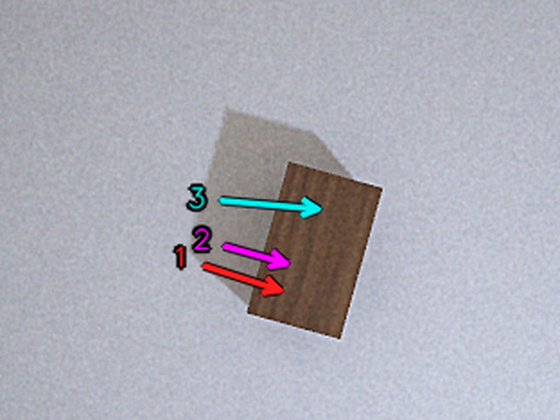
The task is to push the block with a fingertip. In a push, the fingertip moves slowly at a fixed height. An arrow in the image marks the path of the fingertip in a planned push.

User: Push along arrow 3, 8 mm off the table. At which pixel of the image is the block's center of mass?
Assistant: [313, 253]

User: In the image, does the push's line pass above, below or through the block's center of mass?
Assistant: Above it

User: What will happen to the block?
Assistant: It slides, and turns clockwise by about 30° (seen from above).
